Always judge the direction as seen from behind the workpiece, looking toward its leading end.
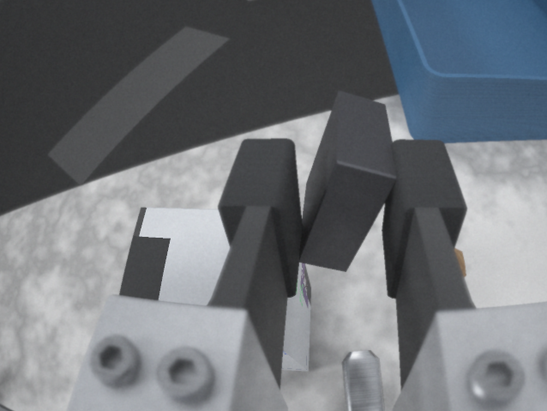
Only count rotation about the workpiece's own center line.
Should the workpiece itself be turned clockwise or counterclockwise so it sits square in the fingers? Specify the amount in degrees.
18° counterclockwise
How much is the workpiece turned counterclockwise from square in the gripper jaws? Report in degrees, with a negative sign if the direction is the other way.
-18
